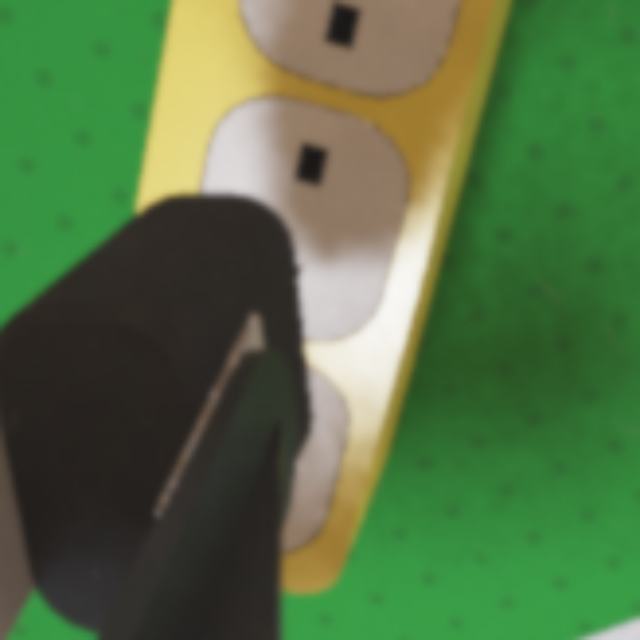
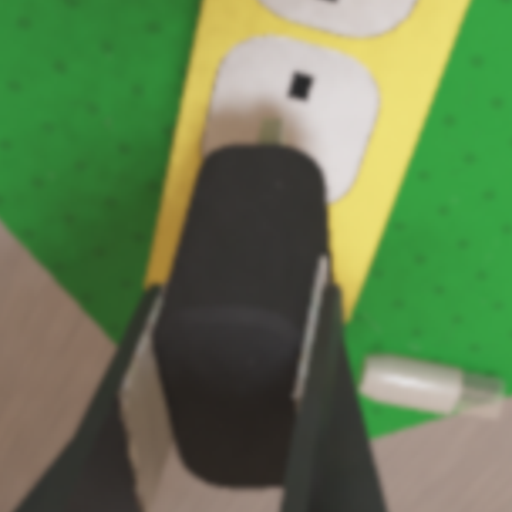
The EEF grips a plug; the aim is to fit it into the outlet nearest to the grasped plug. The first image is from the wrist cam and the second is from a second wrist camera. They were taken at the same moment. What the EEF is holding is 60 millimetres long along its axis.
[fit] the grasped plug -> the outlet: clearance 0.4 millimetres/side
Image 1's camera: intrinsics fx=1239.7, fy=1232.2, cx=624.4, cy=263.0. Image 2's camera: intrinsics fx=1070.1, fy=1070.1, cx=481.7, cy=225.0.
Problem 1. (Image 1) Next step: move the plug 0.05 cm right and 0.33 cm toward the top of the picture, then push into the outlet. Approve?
Not yet. Turn the plug 18° clockwise, as seen from its tail end. Then make that move, and guide it straight in.
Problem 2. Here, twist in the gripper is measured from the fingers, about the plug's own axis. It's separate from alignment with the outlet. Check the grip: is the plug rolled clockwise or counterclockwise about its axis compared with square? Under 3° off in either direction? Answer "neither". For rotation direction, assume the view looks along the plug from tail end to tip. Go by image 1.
neither
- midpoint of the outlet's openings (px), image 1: (297, 223)
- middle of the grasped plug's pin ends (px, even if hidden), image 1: (260, 287)
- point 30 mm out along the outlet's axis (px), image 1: (244, 289)
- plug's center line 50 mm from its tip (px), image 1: (140, 442)
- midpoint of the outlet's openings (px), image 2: (288, 128)
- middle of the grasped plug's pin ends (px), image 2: (280, 176)
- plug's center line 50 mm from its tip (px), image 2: (246, 365)
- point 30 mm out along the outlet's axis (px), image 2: (274, 217)
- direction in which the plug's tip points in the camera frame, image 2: [-0.04, -0.64, 0.76]
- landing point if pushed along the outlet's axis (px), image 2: (290, 115)
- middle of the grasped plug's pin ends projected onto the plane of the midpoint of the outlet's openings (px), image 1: (296, 241)
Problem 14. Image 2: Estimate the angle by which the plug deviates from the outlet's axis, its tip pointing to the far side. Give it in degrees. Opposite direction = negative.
-1
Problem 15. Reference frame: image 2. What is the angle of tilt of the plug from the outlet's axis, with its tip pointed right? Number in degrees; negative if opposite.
0
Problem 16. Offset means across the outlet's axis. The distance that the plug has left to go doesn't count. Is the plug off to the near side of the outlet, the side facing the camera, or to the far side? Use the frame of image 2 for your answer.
near
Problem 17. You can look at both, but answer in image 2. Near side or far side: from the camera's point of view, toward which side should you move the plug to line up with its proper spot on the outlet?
Far side
